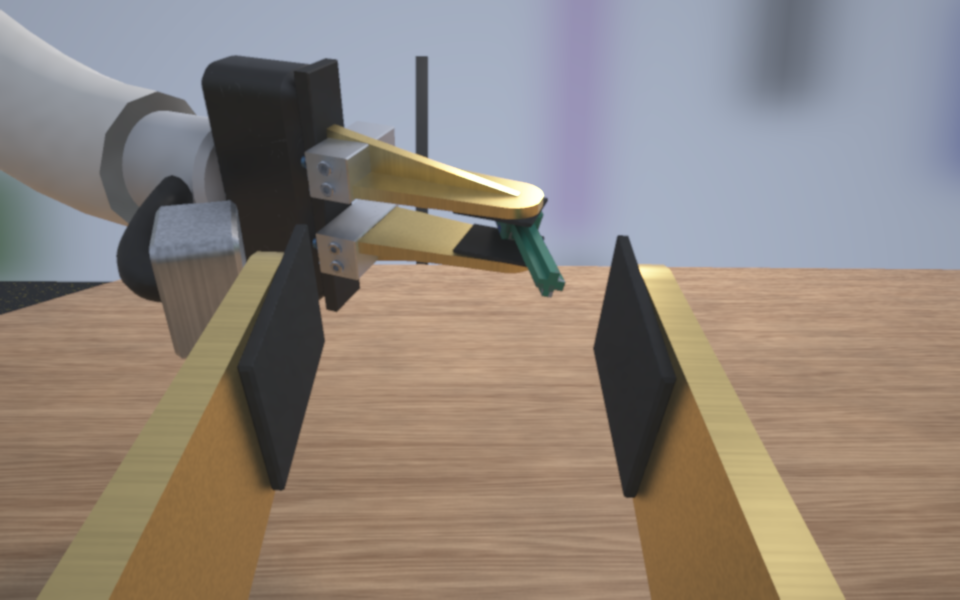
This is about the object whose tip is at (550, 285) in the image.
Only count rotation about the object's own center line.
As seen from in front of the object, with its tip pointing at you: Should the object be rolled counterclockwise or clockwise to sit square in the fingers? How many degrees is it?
counterclockwise, 14°

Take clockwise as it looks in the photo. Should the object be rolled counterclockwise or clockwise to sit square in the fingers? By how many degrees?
counterclockwise, 14°

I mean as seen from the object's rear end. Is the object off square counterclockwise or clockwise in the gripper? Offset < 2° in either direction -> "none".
counterclockwise
